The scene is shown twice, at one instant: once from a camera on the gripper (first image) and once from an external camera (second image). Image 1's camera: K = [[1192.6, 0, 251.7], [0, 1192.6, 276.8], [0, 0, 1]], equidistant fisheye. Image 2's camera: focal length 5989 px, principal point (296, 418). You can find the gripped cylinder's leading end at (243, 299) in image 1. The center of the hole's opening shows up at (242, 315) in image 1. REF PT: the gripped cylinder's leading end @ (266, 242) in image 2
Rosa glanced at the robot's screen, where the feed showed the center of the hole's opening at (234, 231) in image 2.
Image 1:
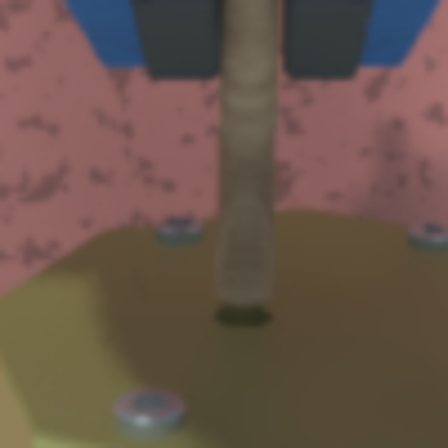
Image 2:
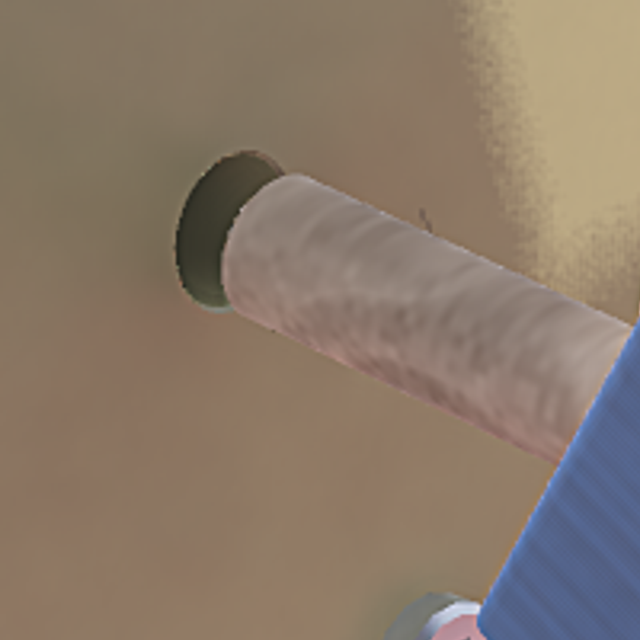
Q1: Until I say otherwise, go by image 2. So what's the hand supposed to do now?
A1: Tilt the gripped cylinder's back end 5.7 degrees up in the image and 4.0 degrees towards the camera, pivoting on its tip. Then guide it straight in.
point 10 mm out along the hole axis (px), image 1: (245, 218)
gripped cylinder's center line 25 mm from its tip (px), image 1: (249, 41)
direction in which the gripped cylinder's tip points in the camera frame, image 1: [-0.02, 0.96, 0.26]
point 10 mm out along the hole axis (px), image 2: (435, 297)
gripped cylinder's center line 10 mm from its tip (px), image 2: (471, 338)
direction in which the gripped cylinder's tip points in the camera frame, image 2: [-0.72, -0.36, 0.59]
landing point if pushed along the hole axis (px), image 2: (233, 231)
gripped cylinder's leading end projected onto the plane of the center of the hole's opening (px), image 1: (243, 315)

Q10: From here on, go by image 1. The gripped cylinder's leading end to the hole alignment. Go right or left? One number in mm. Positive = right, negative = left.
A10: 0
